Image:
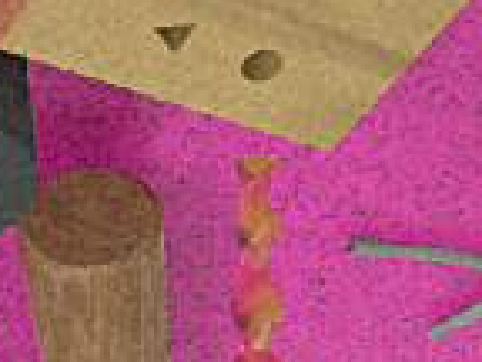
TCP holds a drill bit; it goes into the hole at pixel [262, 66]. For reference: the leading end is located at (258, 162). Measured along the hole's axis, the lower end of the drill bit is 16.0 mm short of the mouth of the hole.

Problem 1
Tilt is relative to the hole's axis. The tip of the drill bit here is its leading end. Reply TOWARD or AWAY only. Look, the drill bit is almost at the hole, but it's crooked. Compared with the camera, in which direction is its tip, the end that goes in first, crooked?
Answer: AWAY
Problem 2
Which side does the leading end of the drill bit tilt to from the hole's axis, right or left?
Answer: Right
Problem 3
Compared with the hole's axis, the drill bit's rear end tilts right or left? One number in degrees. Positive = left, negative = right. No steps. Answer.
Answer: 8
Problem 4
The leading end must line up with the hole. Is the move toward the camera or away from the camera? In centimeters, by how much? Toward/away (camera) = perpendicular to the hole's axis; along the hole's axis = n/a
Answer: 0.29 cm toward
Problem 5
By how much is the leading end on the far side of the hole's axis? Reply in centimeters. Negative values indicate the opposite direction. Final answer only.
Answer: 0.29
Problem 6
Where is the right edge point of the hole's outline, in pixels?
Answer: (282, 59)
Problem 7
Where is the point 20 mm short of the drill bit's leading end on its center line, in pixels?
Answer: (258, 242)
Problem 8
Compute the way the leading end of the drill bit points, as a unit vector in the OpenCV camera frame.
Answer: [0.03, -0.48, 0.88]
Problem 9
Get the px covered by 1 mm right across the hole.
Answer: 6.4
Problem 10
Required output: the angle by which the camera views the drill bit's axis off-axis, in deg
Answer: 32
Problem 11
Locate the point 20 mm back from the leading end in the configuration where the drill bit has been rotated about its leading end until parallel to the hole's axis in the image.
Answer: (291, 271)
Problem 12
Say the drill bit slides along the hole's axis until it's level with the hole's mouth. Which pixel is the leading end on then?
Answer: (235, 88)
